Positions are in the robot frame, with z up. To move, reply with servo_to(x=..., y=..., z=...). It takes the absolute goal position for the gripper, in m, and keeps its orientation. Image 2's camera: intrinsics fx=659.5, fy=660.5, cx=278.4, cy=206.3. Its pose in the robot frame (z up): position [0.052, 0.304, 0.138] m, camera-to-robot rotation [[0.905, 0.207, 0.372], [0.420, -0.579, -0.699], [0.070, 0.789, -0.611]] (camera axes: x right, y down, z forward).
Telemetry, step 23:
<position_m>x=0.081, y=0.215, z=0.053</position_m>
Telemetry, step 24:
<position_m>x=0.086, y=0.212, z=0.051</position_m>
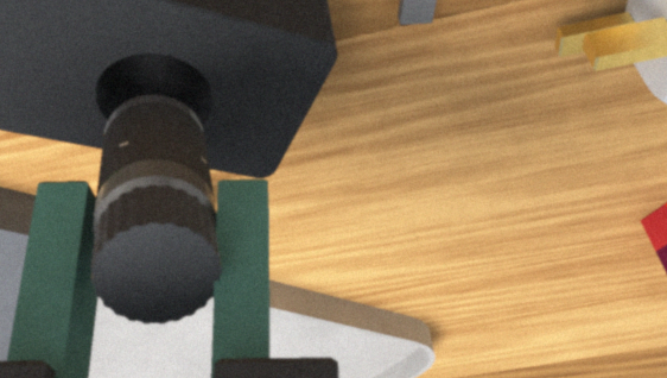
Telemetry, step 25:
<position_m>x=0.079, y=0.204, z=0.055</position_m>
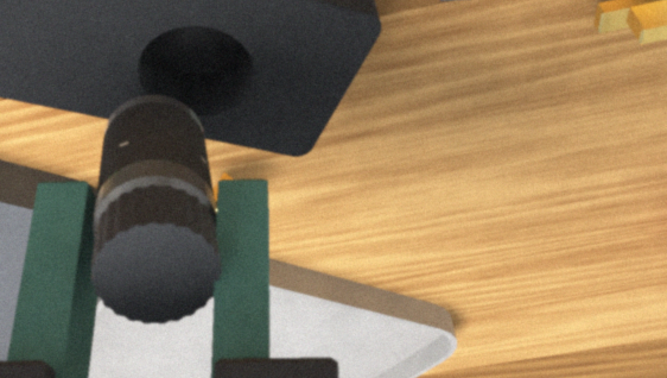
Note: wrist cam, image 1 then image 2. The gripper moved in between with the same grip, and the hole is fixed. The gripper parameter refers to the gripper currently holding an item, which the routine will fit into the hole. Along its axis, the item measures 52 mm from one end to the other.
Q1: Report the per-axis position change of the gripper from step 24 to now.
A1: x=-0.007, y=-0.008, z=0.004
